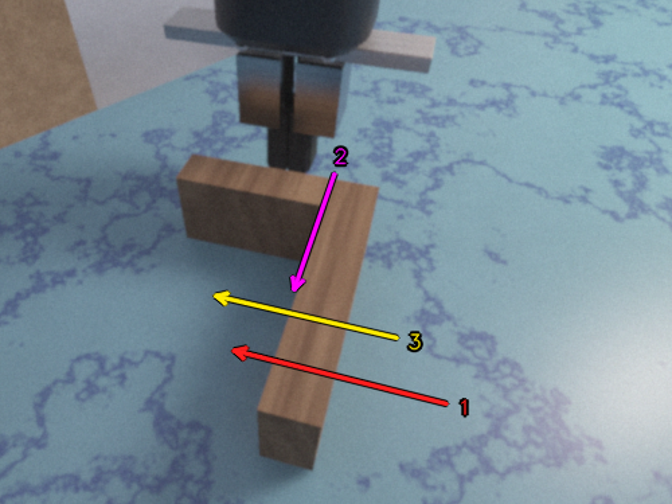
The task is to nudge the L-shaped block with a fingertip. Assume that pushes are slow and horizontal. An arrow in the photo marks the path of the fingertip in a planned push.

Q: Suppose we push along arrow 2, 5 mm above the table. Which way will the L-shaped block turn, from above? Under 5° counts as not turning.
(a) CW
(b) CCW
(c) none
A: c
